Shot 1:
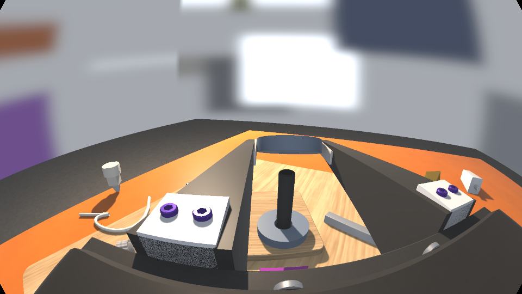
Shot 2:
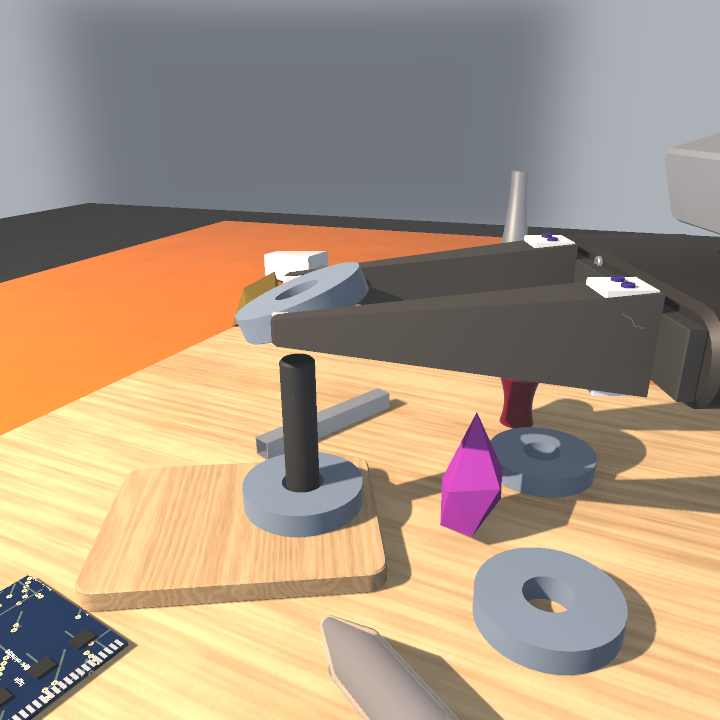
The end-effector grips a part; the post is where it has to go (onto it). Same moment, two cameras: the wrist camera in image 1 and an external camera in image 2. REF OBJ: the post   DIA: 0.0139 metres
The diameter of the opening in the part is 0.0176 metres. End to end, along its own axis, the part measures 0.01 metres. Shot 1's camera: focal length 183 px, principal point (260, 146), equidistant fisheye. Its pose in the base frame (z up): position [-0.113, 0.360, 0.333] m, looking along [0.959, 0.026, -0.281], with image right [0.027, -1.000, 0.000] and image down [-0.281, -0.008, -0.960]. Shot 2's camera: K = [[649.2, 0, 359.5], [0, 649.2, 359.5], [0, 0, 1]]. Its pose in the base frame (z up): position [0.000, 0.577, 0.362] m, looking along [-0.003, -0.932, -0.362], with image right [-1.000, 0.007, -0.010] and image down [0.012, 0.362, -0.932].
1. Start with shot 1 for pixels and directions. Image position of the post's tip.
(287, 172)
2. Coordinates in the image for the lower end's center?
(289, 152)
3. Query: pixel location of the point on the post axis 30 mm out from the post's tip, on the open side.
(288, 136)
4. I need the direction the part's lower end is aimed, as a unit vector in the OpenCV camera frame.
[-0.03, 1.00, -0.08]
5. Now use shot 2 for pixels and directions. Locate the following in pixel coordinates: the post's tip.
(296, 358)
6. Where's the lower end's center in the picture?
(307, 313)
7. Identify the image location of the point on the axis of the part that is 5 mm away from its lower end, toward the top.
(302, 301)
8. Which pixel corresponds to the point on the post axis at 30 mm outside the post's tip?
(293, 283)
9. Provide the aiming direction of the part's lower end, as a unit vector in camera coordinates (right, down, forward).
[0.37, 0.87, 0.32]
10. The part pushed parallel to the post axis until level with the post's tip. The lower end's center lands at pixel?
(309, 358)
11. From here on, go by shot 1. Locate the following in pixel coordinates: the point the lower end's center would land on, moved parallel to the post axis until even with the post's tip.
(287, 174)
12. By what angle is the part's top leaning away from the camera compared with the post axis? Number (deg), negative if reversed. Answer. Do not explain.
21
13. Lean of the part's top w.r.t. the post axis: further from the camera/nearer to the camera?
further
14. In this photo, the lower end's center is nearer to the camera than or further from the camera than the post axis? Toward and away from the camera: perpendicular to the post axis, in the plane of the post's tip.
nearer
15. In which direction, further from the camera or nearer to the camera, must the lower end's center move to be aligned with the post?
further
